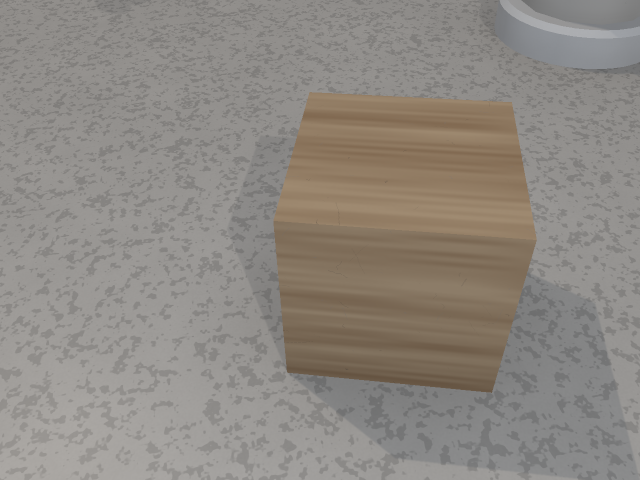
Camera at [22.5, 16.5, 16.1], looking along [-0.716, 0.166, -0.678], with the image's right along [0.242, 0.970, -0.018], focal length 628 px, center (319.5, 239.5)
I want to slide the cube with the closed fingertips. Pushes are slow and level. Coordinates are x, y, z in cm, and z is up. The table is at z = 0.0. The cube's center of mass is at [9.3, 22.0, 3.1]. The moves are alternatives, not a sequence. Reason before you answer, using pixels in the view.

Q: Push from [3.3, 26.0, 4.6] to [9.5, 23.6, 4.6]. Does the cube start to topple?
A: Center of mass: [398, 238]
Path: [450, 83] to [455, 195]
The push is 4.6 cm up, and the edge of the base is 3.3 cm past the center of mass.
Tipping takes table friction over about 0.7, and most tables have less.
Answer: No.

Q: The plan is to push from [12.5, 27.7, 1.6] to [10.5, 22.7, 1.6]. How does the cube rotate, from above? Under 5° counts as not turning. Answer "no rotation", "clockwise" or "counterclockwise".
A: Center of mass: [398, 238]
Path: [608, 310] to [428, 295]
Looking along the push, its line passes 0.8 cm left of the center of mass.
Pushing on the left turns it clockwise.
Answer: clockwise

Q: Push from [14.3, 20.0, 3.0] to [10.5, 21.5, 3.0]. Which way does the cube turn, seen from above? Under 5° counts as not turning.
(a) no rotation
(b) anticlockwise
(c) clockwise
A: Center of mass: [398, 238]
Path: [388, 390] to [395, 270]
The line of the push goes through the center of mass.
That leaves almost no lever to turn it.
Answer: a

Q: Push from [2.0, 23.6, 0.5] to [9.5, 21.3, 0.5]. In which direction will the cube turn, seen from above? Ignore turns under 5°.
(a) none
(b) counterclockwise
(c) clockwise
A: Center of mass: [398, 238]
Path: [371, 163] to [374, 304]
Looking along the push, its line passes 0.6 cm right of the center of mass.
Pushing on the right turns it counterclockwise.
Answer: b

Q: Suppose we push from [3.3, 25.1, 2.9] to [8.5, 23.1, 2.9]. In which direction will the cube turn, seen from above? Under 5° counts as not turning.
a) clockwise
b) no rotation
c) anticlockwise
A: Center of mass: [398, 238]
Path: [422, 125] to [420, 220]
Looking along the push, its line passes 0.7 cm left of the center of mass.
Pushing on the left turns it clockwise.
Answer: a
